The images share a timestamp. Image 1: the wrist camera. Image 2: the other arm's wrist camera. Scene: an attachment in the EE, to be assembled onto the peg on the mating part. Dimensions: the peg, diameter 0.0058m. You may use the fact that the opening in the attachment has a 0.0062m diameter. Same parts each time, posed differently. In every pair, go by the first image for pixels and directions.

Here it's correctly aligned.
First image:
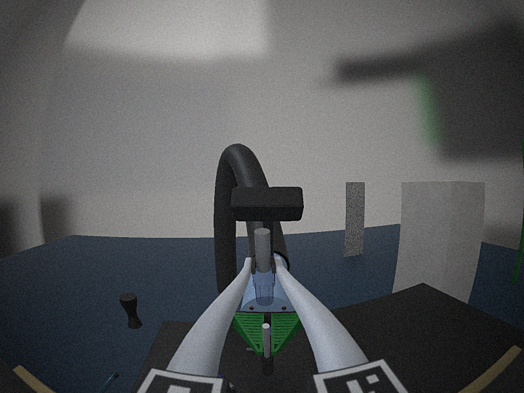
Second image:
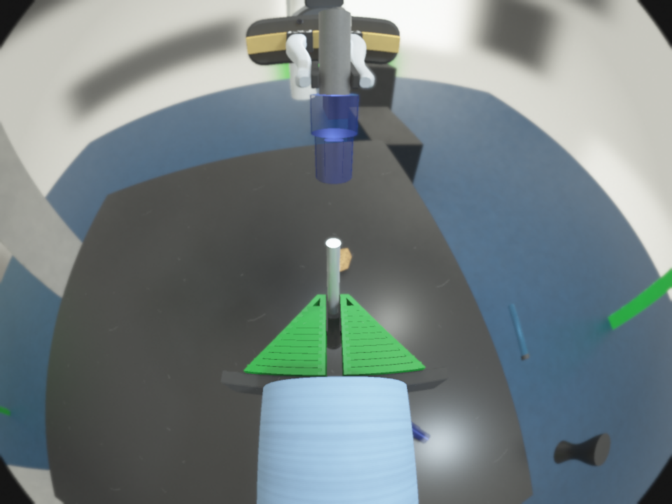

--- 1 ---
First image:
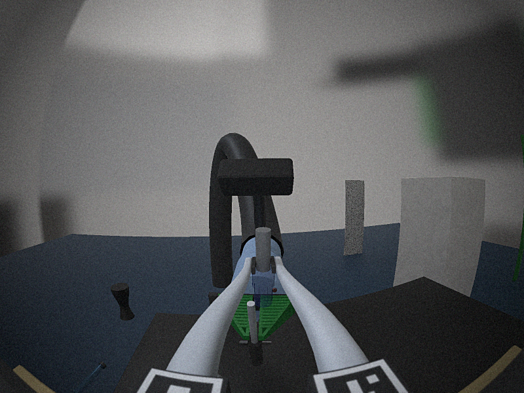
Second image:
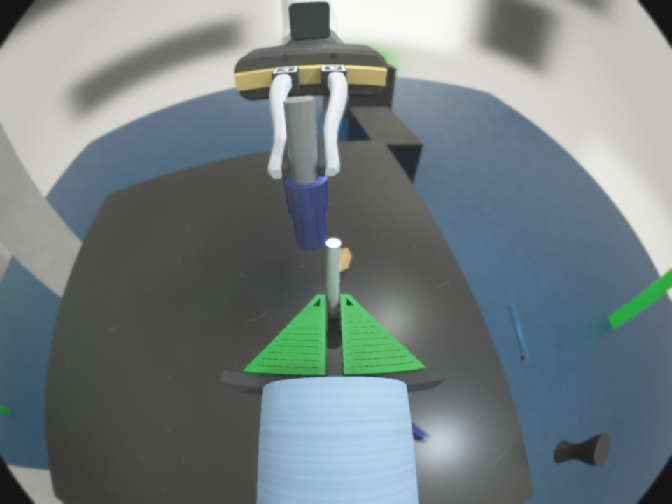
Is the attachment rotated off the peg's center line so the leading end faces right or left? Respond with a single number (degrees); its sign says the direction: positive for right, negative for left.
-2

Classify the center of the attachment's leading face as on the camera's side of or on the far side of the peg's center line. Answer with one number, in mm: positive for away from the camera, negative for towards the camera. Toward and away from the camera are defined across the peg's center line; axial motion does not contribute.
-0.9

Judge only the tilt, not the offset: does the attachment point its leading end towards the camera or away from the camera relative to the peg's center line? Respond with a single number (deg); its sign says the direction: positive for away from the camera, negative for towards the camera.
-4

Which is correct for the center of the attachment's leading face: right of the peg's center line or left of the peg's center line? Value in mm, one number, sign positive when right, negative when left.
8.9

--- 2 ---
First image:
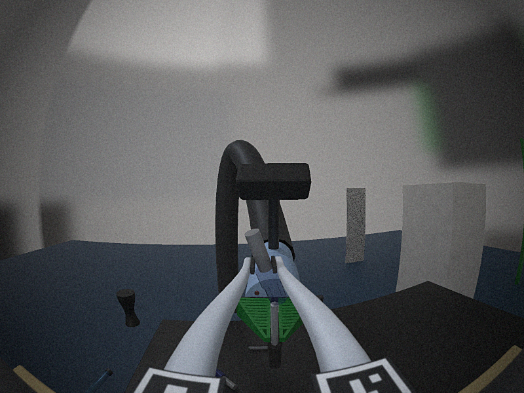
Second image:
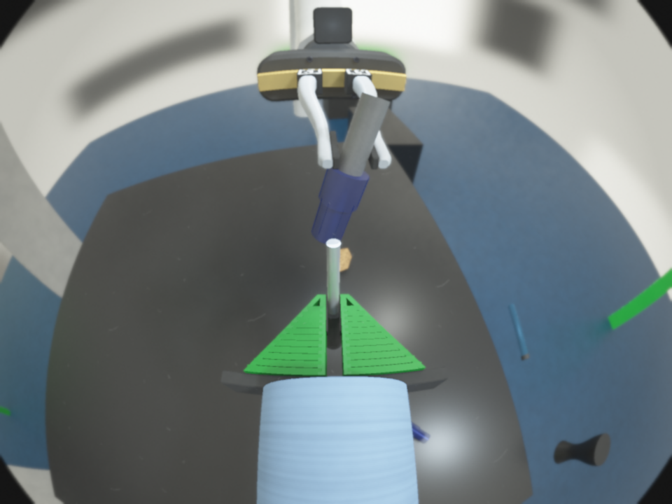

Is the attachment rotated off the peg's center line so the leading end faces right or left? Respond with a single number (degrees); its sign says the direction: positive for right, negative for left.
17

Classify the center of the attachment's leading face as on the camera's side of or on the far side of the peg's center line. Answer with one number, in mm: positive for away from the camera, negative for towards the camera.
0.3

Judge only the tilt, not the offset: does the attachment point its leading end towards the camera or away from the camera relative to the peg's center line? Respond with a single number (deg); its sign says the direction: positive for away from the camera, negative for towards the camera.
1

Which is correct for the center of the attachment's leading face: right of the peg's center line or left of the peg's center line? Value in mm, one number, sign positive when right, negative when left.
2.9

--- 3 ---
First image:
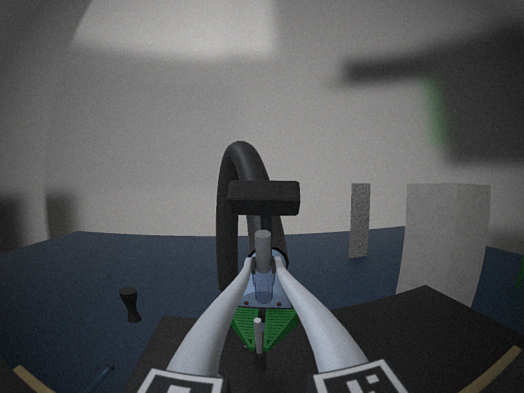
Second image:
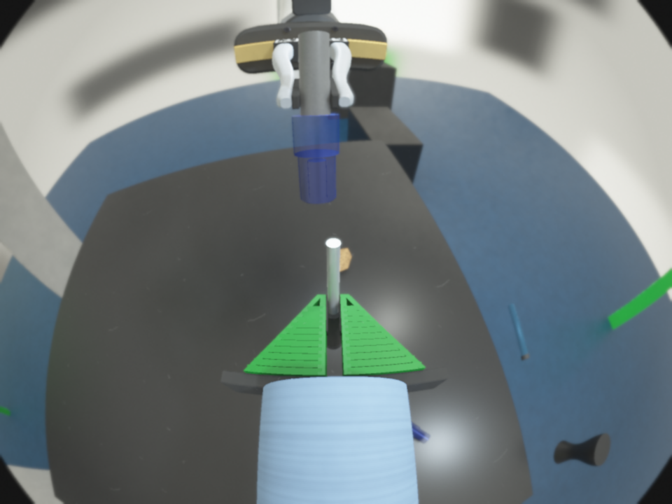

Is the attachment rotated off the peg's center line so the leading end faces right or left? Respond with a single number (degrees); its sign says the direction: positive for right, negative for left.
0

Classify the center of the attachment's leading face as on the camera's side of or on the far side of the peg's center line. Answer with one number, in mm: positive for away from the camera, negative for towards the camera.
2.2

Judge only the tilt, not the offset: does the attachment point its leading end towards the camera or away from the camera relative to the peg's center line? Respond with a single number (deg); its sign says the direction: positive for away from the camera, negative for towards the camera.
6

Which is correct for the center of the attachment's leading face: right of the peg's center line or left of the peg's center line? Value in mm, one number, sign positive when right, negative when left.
5.7
